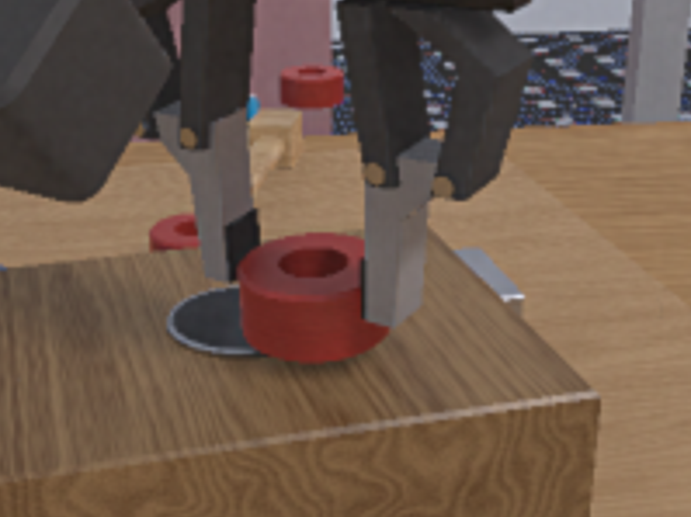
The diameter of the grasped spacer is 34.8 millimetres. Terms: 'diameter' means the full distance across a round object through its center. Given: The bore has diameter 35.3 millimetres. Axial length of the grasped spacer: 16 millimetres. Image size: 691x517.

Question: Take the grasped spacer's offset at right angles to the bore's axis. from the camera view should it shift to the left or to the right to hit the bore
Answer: to the left

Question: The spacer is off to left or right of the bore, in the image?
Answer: Right

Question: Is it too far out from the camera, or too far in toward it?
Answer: Too far in toward the camera, 13 mm.

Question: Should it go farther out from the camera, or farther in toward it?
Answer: Farther out from the camera, 13 mm.

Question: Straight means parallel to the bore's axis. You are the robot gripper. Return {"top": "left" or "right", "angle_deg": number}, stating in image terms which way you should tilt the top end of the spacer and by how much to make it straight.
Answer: {"top": "right", "angle_deg": 2}

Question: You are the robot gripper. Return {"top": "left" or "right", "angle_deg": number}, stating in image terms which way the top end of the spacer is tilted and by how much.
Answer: {"top": "left", "angle_deg": 2}

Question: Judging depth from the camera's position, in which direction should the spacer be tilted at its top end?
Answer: Away from the camera's position

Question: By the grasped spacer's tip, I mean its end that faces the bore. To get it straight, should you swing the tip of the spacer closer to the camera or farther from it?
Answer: closer

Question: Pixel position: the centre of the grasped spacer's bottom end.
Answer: (316, 324)

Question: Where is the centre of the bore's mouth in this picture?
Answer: (244, 316)

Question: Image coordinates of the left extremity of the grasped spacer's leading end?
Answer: (242, 328)

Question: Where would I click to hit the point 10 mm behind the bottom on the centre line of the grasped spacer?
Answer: (314, 285)

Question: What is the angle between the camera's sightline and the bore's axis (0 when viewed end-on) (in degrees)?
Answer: 65

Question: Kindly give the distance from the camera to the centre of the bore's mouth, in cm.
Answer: 29.0 cm

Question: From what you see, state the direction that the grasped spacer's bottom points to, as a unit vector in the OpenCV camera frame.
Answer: [0.06, 0.90, 0.43]

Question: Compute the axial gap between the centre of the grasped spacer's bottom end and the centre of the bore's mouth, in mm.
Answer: 4

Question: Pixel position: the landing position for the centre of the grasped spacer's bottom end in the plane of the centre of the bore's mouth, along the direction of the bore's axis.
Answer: (316, 338)

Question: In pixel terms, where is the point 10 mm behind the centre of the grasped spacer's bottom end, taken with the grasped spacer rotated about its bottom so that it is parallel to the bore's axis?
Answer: (316, 285)
